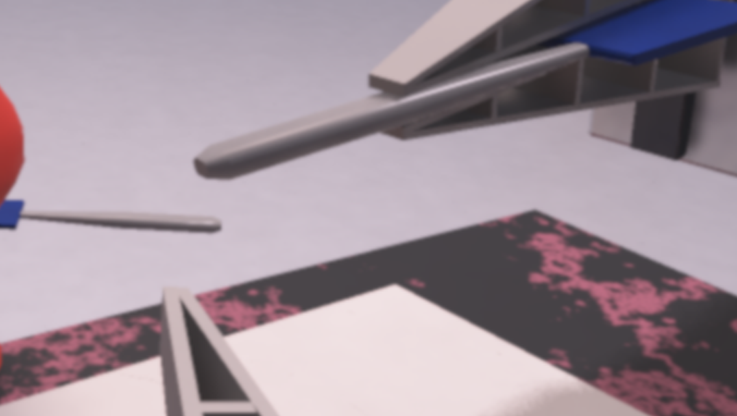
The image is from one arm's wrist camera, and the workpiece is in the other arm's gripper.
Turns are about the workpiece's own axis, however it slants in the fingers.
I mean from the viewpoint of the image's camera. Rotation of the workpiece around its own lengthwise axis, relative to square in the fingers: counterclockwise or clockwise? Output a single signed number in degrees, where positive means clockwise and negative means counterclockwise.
-8
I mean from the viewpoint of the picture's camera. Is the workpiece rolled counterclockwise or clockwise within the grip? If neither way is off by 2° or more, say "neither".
counterclockwise
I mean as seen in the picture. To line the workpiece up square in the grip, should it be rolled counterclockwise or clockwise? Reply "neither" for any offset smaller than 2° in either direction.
clockwise
